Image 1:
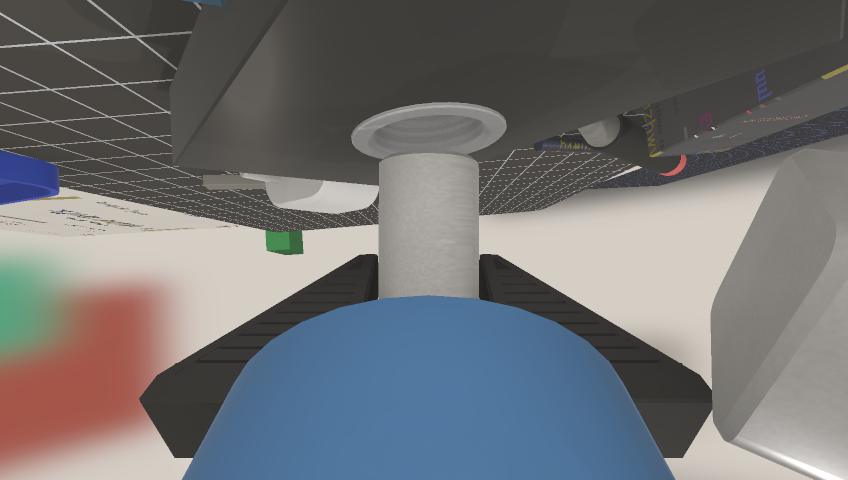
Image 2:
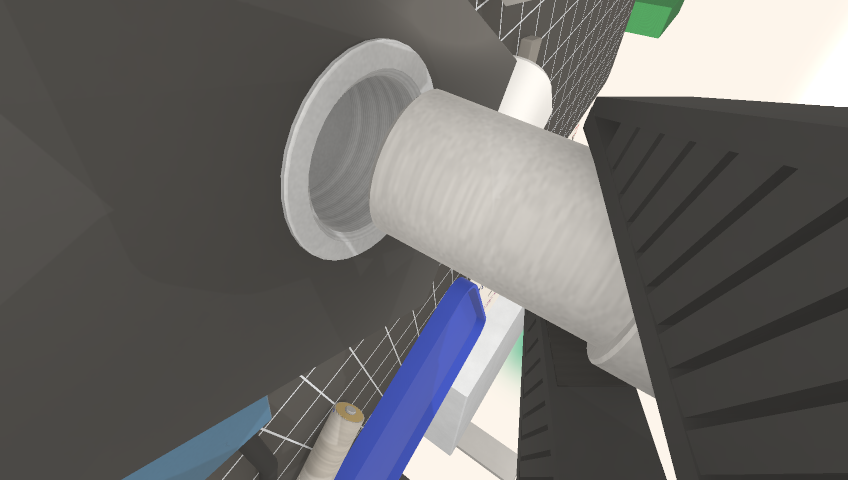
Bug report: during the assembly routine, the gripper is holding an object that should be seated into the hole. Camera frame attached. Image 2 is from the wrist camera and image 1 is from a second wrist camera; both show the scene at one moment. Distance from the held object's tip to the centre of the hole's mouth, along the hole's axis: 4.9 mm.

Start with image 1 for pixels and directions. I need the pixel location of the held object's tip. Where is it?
(428, 161)
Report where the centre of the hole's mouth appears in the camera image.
(429, 139)
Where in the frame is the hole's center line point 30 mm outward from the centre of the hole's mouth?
(439, 251)
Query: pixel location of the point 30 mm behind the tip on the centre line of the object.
(428, 270)
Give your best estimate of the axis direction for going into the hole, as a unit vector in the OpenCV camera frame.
[-0.09, -0.99, 0.06]
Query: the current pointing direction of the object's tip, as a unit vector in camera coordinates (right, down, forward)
[0.00, -1.00, 0.03]
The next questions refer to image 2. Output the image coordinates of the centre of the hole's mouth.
(376, 162)
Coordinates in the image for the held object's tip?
(409, 162)
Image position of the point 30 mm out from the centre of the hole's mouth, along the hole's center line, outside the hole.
(526, 229)
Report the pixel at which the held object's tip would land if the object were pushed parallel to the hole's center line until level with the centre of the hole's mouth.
(388, 153)
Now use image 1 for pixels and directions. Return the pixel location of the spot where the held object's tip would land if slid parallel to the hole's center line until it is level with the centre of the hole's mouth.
(427, 144)
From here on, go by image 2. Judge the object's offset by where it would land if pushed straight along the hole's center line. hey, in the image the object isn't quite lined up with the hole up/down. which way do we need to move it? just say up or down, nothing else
down
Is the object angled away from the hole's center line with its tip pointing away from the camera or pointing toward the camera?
Toward
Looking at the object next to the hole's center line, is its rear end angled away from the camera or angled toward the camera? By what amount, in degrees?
Away, 5°
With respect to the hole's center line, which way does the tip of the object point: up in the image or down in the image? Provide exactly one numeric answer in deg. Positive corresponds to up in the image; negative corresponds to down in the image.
2
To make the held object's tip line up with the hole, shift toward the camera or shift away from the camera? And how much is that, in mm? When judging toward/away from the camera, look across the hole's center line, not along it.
Toward, 2.7 mm
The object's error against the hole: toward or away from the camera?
Away
